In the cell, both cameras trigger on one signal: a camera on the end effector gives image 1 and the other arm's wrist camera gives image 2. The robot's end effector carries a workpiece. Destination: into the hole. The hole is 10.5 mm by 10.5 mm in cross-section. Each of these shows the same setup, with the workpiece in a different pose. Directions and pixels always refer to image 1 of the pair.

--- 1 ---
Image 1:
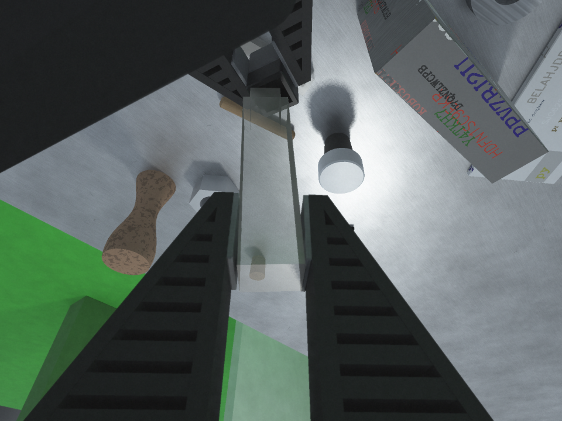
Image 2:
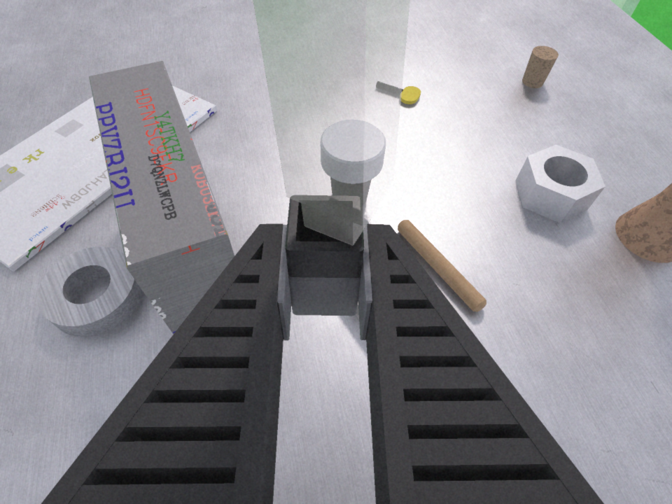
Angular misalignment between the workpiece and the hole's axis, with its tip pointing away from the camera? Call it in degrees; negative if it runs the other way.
+1.6
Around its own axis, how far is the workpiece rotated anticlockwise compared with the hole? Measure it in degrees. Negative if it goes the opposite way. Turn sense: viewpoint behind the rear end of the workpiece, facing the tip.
-29.0
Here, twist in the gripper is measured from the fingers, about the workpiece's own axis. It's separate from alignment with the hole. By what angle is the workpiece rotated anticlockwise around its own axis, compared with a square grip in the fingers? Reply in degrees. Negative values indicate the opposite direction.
0.0
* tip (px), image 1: (265,100)
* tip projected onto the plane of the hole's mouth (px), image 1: (265,99)

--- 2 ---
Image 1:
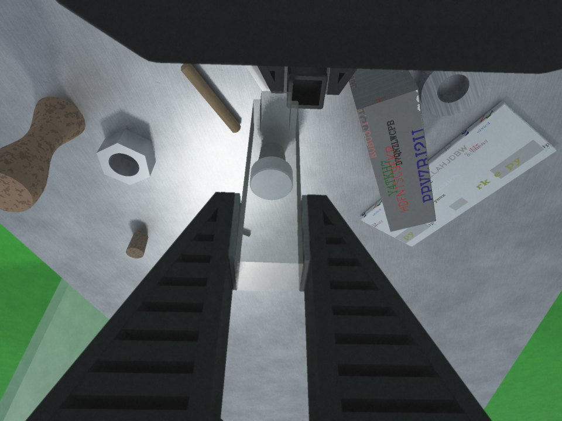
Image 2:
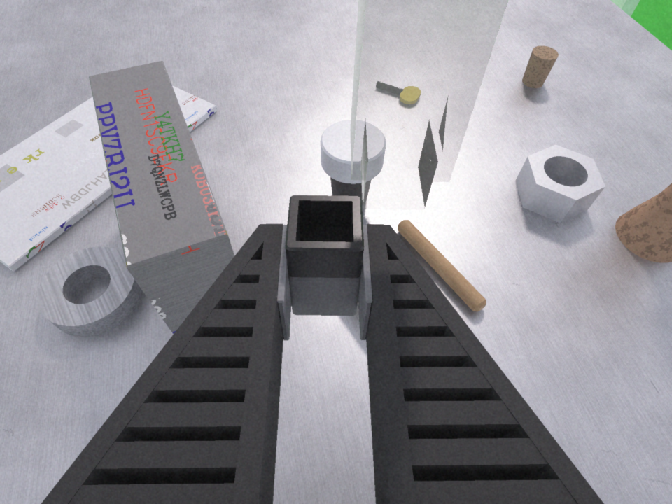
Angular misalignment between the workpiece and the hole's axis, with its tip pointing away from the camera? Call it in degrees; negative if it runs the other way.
+1.7
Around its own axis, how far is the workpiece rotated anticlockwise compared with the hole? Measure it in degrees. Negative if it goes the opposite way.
0.0
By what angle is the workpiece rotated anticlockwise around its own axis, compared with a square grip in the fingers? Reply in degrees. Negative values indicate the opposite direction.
0.0
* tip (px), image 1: (275,103)
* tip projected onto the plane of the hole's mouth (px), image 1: (276,90)

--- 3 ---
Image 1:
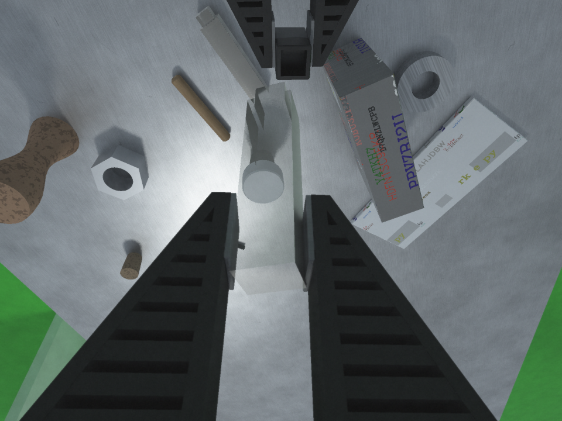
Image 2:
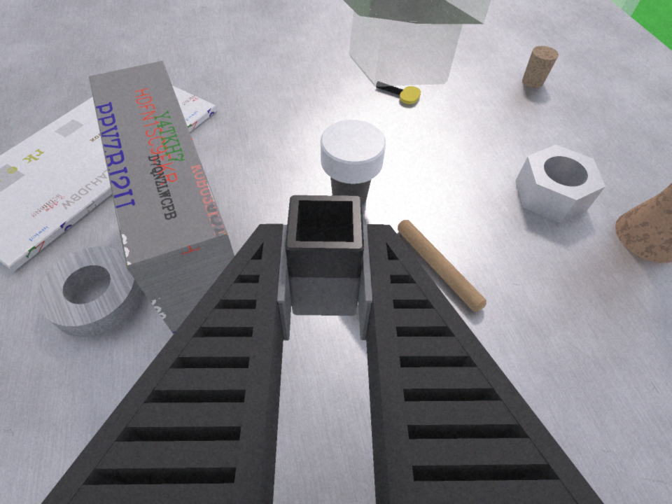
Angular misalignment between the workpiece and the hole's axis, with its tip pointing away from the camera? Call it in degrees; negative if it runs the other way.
-6.9
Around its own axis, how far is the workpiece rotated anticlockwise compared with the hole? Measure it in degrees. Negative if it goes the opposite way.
+16.2
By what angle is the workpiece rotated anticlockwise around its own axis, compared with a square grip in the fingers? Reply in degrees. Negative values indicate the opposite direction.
+17.4
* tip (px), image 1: (274,97)
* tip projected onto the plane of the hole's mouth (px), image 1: (270,63)

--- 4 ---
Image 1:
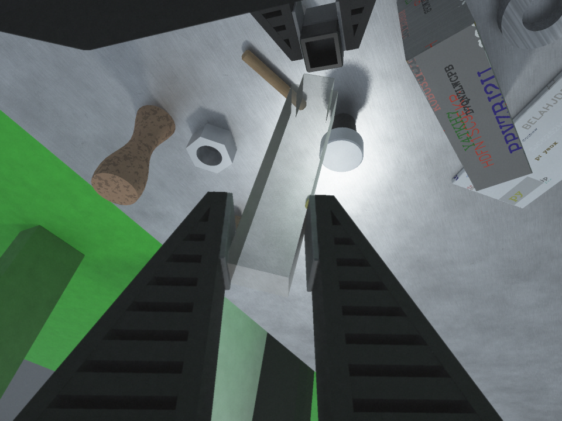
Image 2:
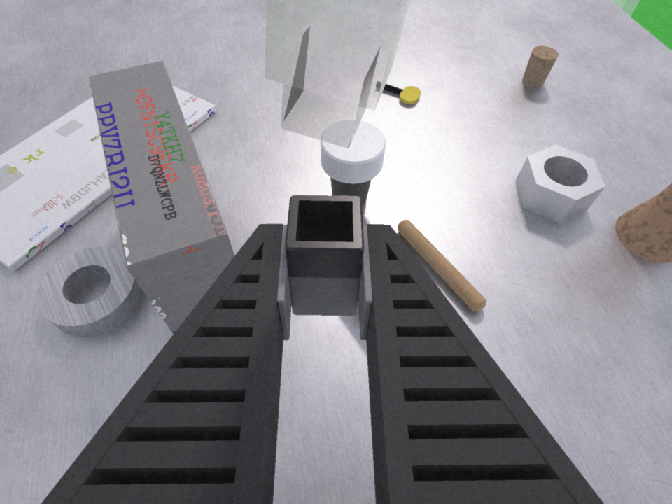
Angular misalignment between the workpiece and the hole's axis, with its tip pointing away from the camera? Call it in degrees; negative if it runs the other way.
-2.8
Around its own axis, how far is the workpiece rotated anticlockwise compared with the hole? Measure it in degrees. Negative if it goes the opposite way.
-15.5
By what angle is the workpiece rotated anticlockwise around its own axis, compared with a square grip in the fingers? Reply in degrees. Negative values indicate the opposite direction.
+2.4
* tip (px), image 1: (318,88)
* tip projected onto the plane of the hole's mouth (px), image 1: (322,53)

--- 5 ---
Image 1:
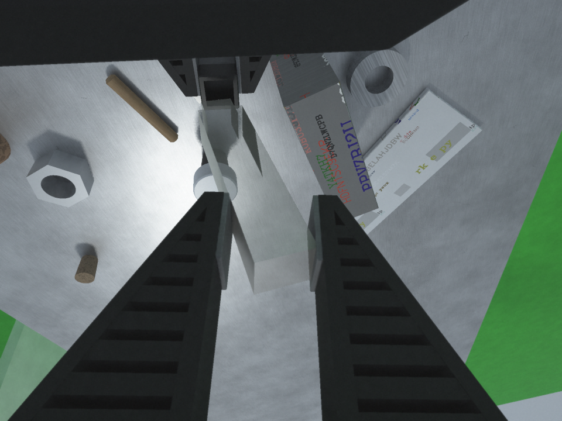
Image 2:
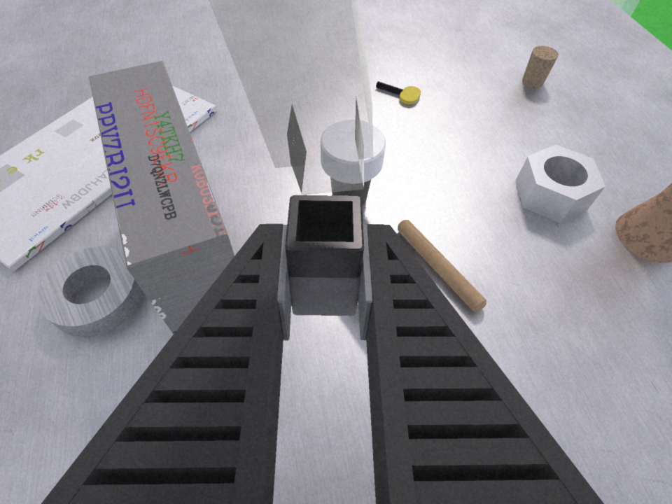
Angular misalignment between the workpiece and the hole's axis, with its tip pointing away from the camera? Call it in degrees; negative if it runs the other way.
+3.9
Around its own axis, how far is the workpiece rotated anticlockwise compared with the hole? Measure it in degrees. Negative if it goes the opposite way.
-2.5
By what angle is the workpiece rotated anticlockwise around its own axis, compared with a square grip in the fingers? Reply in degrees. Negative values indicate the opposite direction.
-1.5
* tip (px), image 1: (216,112)
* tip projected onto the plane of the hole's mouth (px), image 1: (215,95)
